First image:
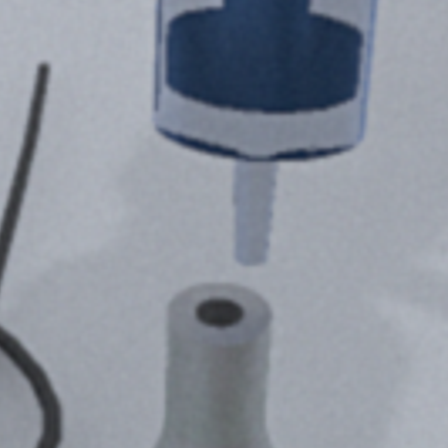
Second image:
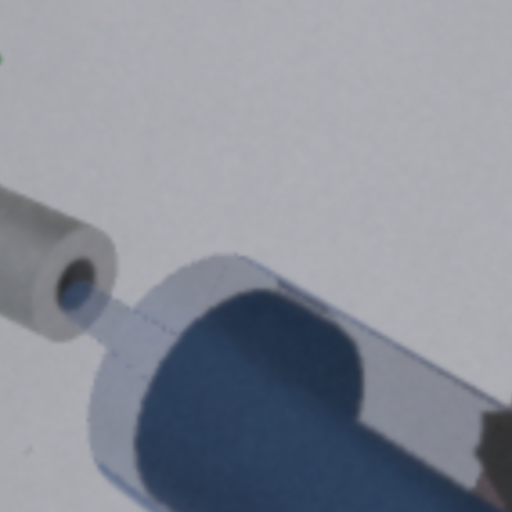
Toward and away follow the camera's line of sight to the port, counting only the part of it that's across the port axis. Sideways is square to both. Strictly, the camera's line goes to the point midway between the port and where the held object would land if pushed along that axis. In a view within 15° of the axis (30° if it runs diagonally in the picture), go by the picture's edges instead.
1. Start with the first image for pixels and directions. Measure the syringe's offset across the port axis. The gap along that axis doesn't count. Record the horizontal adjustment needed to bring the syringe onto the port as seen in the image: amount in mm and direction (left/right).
3 mm left

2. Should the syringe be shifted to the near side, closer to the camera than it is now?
Yes

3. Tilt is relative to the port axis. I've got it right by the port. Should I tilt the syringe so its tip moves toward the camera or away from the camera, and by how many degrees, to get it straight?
Tip away from the camera, 8°
